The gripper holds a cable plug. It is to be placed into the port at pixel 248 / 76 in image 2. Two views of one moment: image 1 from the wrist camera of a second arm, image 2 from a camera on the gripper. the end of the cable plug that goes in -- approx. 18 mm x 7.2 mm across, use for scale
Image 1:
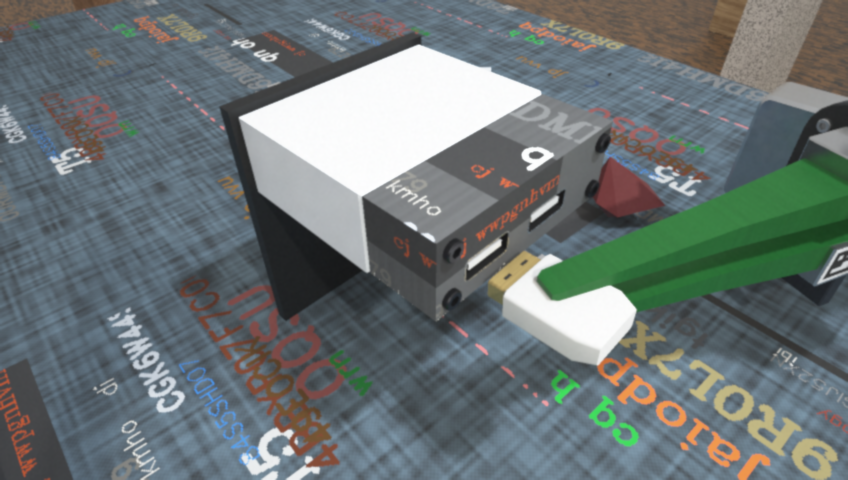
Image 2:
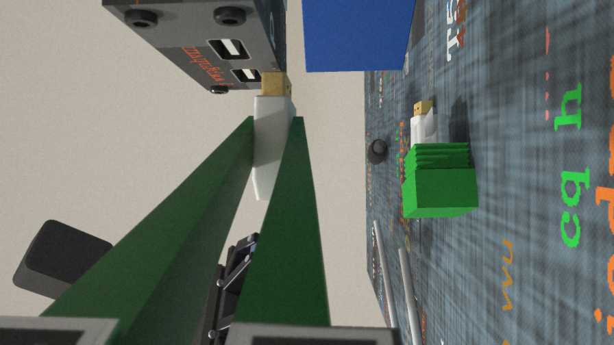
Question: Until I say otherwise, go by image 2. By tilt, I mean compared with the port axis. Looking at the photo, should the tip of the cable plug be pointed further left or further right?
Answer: It should be pointed further left.
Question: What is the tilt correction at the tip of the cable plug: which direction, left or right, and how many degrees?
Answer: Left, 2°
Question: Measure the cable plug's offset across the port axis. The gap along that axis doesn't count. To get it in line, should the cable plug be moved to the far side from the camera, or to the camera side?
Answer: To the far side from the camera, 8.1 mm.
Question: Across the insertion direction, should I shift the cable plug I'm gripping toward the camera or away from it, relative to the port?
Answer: I should shift it away from the camera.
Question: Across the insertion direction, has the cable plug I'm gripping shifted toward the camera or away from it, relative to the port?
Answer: It has shifted toward the camera.
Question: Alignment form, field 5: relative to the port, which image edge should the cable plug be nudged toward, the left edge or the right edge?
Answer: Left edge
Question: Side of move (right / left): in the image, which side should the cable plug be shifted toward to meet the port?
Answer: Left
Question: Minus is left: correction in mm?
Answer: -9.0 mm
